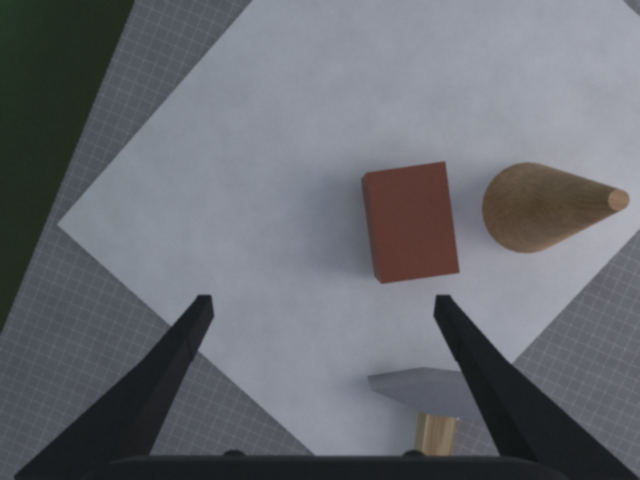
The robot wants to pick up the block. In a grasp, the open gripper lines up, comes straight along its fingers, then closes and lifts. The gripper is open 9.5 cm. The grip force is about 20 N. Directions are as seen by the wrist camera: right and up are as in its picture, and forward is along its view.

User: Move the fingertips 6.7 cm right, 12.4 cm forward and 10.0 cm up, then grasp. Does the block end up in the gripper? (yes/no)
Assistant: no

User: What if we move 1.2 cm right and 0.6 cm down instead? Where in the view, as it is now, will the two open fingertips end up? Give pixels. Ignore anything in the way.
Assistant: (241, 318) and (462, 318)

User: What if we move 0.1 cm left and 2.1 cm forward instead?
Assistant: (224, 298) and (419, 297)
